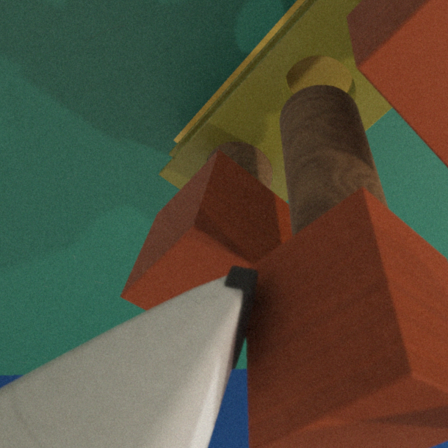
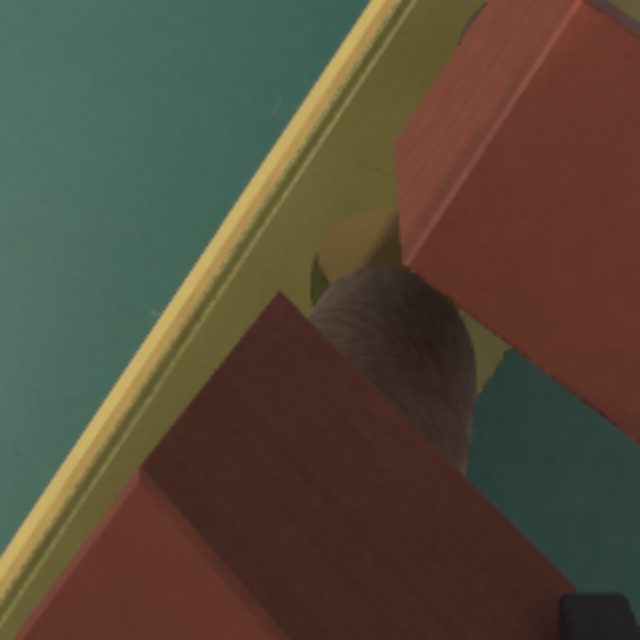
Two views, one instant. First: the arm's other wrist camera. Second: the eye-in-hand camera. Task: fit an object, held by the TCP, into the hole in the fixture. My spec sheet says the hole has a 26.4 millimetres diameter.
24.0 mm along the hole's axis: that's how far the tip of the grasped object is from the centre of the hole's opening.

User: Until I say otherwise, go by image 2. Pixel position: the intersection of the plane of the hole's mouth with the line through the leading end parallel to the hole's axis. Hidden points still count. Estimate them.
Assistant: [386, 289]
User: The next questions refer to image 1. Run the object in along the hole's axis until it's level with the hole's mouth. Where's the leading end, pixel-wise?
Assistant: [319, 93]
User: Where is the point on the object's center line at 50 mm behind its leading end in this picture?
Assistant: [343, 235]
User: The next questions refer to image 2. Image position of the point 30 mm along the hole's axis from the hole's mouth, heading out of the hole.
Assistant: [389, 385]
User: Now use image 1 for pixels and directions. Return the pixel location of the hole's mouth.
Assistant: [319, 93]
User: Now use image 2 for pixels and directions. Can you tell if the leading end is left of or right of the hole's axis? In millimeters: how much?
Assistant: 0.0 mm
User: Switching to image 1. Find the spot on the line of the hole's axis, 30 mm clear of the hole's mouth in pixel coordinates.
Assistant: [320, 129]
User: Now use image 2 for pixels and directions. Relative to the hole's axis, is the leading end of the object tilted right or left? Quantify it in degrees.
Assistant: Right, 8 deg
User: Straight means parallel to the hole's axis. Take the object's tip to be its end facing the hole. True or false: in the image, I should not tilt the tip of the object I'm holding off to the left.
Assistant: False
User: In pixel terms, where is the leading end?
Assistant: [388, 363]
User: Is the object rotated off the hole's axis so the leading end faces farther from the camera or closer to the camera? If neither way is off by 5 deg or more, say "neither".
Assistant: Farther
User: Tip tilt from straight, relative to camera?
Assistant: 9° away from the camera.
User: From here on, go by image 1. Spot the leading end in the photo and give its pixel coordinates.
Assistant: [320, 121]
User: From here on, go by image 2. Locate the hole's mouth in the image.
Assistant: [386, 289]
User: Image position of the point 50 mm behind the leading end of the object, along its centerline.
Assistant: [326, 531]
